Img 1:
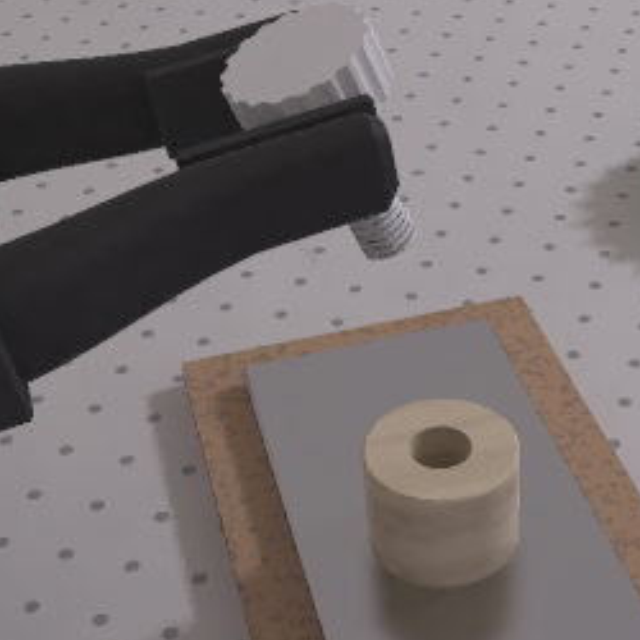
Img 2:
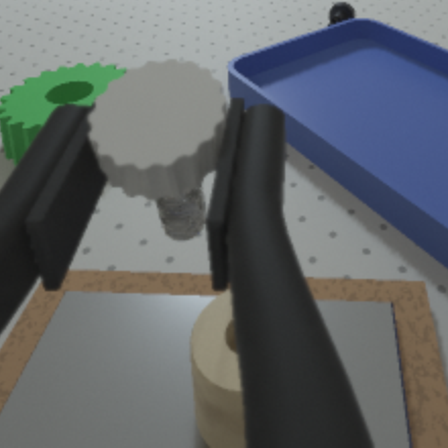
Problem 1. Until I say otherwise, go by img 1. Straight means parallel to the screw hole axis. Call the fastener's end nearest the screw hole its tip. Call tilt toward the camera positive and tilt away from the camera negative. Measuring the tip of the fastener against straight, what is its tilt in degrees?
-6°
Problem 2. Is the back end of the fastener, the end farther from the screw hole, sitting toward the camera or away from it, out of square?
Toward the camera
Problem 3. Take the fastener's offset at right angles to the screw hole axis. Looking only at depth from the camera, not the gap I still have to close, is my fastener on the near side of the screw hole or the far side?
It's on the far side.
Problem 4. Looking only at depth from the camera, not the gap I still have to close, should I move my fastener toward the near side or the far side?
Toward the near side.
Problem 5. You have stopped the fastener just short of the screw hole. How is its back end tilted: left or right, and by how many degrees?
Left, 19°
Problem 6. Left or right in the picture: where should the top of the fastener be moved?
Right
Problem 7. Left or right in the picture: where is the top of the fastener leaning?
Left
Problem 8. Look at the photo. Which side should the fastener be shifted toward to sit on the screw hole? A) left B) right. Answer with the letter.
B
